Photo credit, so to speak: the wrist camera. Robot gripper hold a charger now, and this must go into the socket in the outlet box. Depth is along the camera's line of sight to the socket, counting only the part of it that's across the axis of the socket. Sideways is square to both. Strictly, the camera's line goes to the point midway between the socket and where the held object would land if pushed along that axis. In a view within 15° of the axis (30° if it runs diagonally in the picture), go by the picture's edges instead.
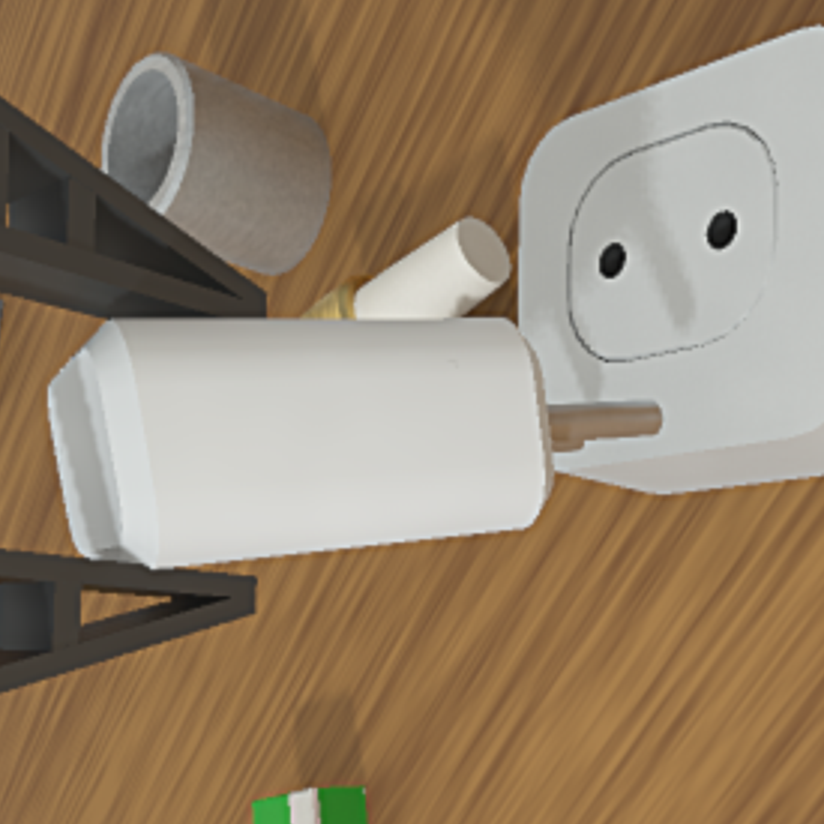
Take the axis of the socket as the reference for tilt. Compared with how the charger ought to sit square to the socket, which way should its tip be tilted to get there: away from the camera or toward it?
Away from the camera
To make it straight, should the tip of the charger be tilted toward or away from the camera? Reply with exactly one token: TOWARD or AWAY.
AWAY
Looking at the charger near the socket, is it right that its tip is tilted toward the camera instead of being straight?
Yes
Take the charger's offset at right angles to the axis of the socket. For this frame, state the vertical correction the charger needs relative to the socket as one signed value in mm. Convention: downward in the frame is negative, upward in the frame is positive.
+24 mm
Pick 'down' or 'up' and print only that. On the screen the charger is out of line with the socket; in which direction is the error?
down
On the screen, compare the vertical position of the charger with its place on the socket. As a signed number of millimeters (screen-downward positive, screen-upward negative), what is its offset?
+24 mm
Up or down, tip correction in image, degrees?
Down 18°
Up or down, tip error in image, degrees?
Up 18°
